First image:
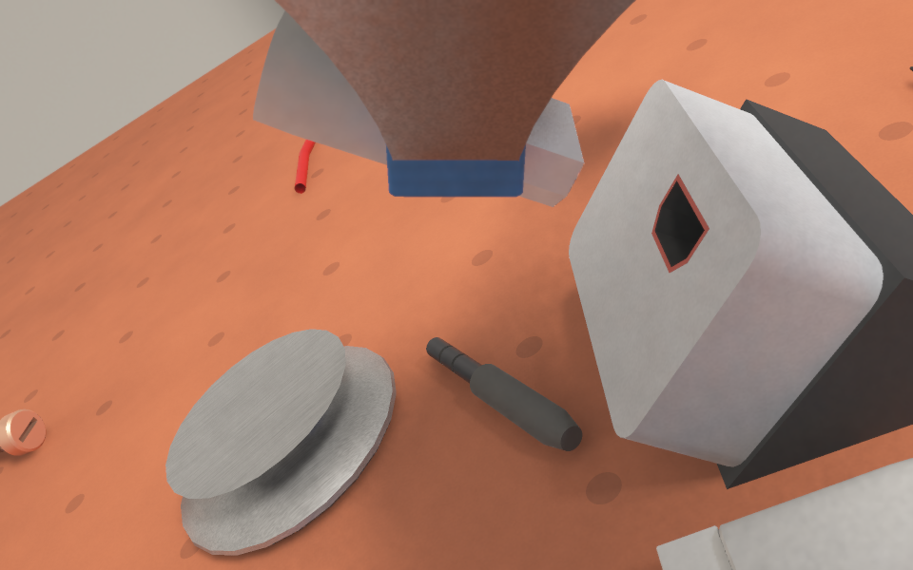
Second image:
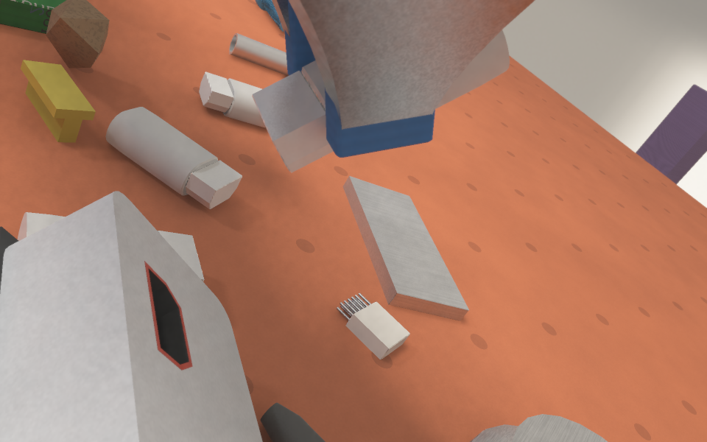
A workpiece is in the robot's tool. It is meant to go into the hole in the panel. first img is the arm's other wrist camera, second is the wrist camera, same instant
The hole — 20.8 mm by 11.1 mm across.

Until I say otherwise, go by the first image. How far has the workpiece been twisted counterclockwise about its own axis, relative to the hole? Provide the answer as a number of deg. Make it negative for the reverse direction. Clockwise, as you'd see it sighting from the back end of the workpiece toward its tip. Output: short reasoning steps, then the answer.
Across its tip, its midline runs from [550, 184] to [577, 132]
Matched to the hole, that would run from [550, 186] to [577, 131]
So it's rolled about 4° clockwise
=> -4

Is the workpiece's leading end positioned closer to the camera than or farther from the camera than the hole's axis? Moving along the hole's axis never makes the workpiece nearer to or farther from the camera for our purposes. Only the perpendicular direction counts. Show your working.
The first image: tip at [563, 159], hole at [676, 226]
The second image: tip at [272, 136], hole at [169, 319]
Let g be the gap along the axis, d the offset away from the first image's camera, and s the offset downward in the first image
s ≈ -4.8 mm
In the first image it looks 20.6 mm out along the axis: 0.9 g + 0.44 d + 0.01 s = 20.6
In the second image it looks -23.5 mm across the axis (down is positive): 0.93 d + 0.37 s = -23.5
Solving: g = 34.4 mm, d = -23.4 mm
=> Closer

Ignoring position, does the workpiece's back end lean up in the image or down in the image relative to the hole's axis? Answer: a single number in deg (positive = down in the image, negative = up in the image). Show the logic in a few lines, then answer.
Tip at [563, 159]
30 mm back along its center line: [388, 99]
If it were straight, that would be at [389, 98]
The difference has a component of 1.5 px down in the image
At about 6.54 px/mm, that's 1.5 / 6.54 = 0.2 mm
Its back end leans asin(0.2 / 30) = 0° that way
=> 0

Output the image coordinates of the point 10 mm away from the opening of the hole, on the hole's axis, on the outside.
[632, 211]

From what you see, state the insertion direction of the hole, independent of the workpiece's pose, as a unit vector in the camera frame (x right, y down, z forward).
[0.93, 0.28, 0.22]

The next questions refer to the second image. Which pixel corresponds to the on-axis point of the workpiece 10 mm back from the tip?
[315, 114]

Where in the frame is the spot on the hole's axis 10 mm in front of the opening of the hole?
[214, 296]

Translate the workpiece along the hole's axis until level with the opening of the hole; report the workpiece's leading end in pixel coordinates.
[122, 214]

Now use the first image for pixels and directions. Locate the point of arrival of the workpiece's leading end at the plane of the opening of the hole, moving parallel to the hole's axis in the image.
[743, 221]
